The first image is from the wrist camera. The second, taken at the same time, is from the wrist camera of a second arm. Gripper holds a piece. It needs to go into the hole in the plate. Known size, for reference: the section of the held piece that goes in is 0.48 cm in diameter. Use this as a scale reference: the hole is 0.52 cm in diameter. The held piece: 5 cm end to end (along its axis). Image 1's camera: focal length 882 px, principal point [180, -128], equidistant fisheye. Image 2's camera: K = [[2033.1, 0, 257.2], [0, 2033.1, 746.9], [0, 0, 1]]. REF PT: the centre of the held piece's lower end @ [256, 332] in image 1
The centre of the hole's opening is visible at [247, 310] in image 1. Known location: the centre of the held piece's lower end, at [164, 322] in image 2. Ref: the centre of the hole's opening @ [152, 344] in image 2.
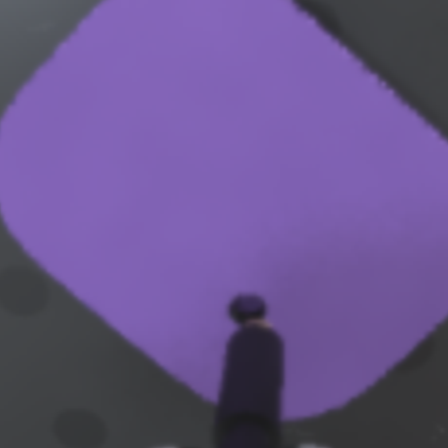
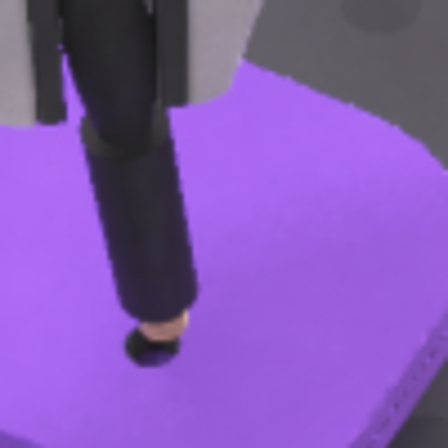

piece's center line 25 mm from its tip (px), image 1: [247, 428]
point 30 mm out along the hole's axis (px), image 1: [247, 420]
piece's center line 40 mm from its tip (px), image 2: [102, 13]
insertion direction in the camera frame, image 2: [0.03, 0.44, 0.90]
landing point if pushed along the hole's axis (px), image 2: [167, 352]
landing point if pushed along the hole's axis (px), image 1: [256, 318]

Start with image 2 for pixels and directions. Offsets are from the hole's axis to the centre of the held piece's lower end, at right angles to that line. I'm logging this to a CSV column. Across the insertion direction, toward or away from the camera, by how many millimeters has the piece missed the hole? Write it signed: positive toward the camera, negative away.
1.2

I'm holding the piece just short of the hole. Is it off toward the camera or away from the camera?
It's off toward the camera.

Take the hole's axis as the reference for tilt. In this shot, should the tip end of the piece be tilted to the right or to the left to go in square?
It should be tilted to the left.

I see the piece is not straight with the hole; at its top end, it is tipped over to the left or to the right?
It is tipped to the left.
